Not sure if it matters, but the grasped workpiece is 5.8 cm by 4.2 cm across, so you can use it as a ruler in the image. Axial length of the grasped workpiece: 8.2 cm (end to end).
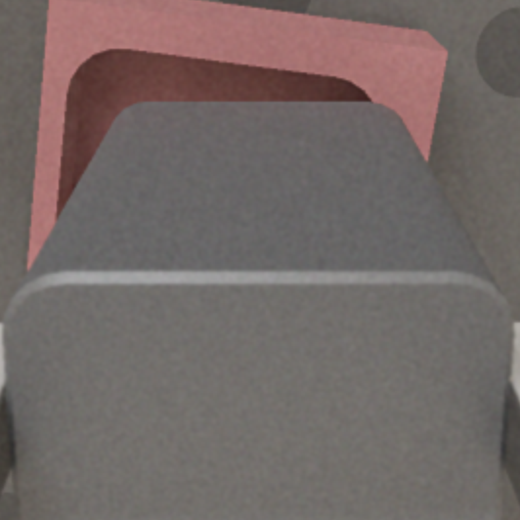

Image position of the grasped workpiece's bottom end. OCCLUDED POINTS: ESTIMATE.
(258, 203)

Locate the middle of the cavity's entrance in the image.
(216, 176)

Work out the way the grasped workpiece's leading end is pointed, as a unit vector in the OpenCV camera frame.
[-0.02, -0.25, 0.97]

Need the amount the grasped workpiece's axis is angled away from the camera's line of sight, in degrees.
20°

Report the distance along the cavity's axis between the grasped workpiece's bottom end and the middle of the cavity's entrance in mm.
13 mm

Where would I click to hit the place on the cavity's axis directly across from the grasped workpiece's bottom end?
(213, 197)

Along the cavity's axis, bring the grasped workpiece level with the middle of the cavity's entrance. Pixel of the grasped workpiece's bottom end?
(258, 182)

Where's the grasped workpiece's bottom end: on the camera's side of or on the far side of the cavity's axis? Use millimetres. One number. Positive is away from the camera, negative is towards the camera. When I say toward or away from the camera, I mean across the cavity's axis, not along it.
1

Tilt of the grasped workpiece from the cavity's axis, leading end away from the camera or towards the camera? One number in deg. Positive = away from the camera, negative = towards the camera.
0

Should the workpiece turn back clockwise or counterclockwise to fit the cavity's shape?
clockwise
